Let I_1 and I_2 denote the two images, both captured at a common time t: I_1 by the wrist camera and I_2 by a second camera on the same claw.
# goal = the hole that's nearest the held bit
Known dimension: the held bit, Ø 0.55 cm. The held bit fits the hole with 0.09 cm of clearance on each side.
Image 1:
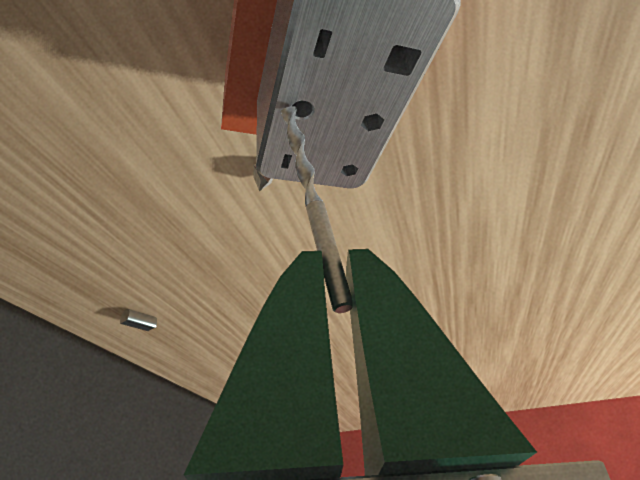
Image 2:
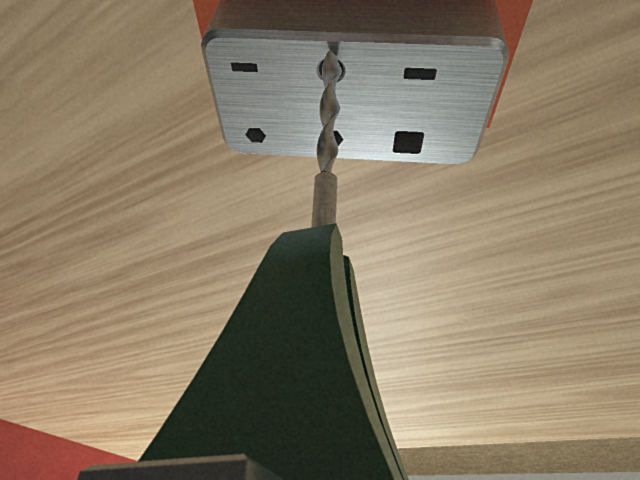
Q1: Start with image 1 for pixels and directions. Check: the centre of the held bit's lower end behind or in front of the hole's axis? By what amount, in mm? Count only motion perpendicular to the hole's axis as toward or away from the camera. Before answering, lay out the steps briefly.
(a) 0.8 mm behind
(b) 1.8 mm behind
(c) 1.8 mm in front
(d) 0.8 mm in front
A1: Image 1: leading end at (288, 109), hole at (302, 110)
Image 2: leading end at (332, 58), hole at (330, 70)
Let g be the gap along the axis, d the offset away from image 1's camera, and s the offset to the right in image 1
s ≈ -4.5 mm
In image 1 it looks -0.4 mm out along the axis: 0.66 g + 0.75 d + 0.02 s = -0.4
In image 2 it looks 0.0 mm across the axis (right is positive): -0.93 d + 0.38 s = 0.0
Solving: g = 1.6 mm, d = -1.8 mm
Answer: c
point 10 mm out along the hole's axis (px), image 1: (303, 131)
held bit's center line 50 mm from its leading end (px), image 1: (322, 232)
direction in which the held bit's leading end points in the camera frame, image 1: [-0.22, -0.82, 0.53]
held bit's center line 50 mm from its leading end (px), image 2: (324, 212)
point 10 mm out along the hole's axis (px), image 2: (328, 91)
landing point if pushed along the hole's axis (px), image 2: (333, 55)
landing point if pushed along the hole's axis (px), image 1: (288, 106)
